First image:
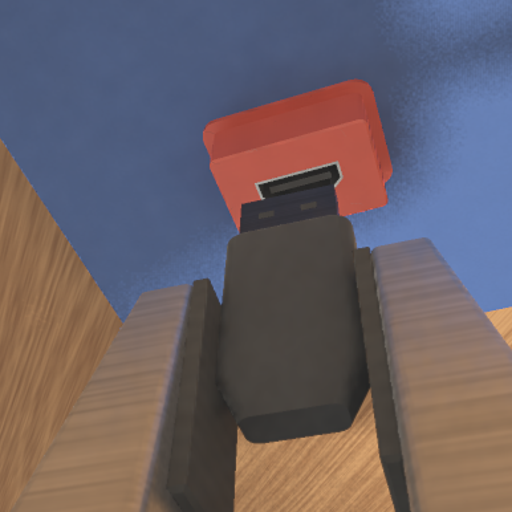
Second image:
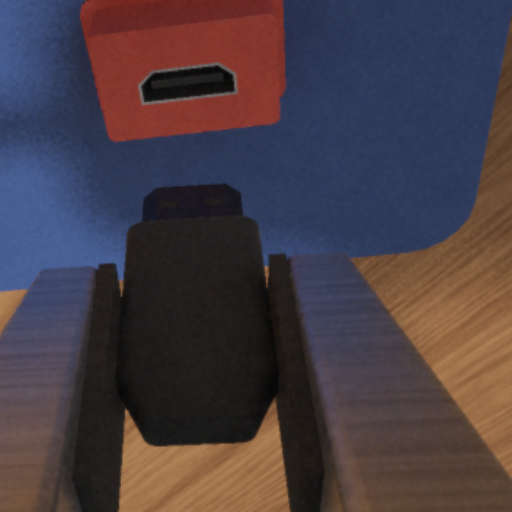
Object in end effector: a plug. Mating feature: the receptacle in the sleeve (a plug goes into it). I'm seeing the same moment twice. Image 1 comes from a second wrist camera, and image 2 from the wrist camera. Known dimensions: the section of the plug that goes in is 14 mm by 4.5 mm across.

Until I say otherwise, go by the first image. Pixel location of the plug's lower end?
(290, 205)
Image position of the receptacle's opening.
(300, 185)
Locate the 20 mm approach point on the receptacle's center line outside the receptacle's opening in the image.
(303, 258)
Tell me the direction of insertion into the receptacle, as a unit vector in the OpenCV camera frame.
[0.01, -0.64, 0.77]
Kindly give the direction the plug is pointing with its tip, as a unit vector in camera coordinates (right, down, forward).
[0.01, -0.64, 0.77]
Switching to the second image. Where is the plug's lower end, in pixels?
(191, 196)
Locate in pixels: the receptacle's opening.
(187, 83)
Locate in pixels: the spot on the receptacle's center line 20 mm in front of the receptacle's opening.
(189, 157)
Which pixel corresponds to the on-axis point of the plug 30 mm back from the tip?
(196, 360)
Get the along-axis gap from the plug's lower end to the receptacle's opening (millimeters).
18 mm
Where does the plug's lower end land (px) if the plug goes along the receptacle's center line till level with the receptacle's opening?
(189, 130)
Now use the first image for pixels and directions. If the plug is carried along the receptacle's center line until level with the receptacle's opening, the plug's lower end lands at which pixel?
(289, 144)
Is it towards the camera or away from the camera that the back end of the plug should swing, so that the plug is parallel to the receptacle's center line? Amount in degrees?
0 degrees
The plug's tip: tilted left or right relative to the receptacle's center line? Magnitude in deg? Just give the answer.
0 degrees
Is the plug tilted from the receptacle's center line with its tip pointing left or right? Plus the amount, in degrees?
0 degrees
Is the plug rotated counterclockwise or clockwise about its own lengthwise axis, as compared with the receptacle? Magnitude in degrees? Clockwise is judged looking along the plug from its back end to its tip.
Clockwise, 3 degrees
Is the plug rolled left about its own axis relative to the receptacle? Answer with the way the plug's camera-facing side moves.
No
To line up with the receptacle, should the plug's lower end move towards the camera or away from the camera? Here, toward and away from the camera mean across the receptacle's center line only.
Away
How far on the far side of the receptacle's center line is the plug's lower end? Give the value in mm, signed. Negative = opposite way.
-8
